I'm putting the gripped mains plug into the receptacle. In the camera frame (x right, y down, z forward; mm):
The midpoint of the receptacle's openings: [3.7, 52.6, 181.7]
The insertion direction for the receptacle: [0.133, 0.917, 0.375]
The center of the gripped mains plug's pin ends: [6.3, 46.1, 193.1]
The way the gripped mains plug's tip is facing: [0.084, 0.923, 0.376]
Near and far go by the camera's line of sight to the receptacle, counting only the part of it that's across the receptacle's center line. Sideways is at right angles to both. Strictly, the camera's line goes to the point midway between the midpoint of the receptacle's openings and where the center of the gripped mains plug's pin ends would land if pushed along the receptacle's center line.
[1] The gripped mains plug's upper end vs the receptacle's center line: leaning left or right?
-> Right
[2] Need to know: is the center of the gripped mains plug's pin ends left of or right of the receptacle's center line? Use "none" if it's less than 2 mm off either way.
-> Right
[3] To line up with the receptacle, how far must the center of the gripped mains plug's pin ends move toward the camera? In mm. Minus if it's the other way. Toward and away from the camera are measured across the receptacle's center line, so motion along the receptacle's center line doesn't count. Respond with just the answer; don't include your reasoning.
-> +12.7
